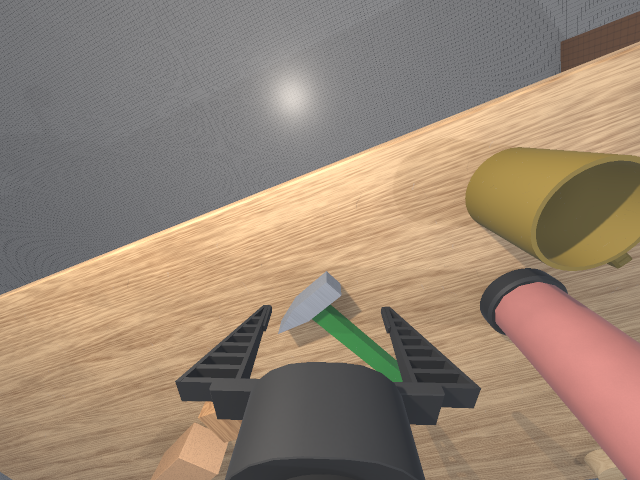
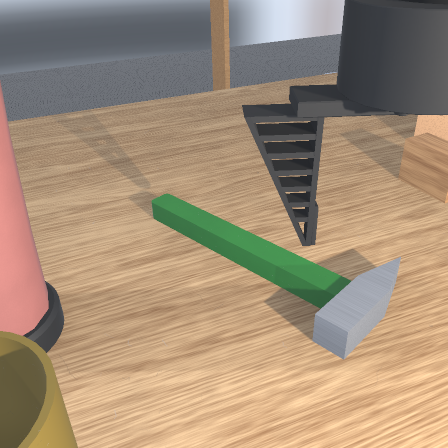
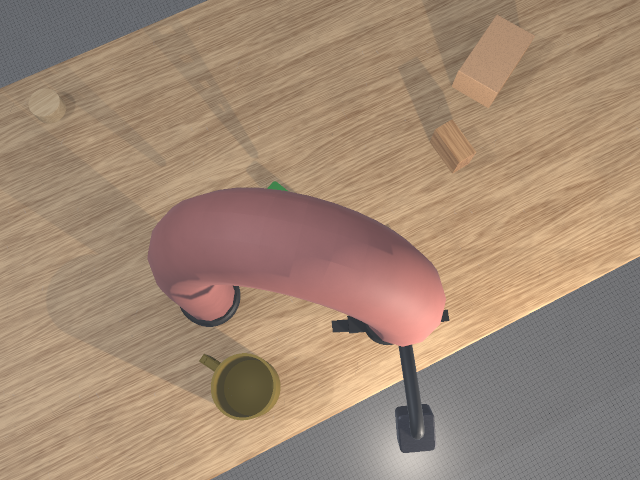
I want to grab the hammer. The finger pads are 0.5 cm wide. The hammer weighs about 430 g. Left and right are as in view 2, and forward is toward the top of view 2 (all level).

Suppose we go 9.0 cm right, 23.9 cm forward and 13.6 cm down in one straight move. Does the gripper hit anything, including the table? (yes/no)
yes
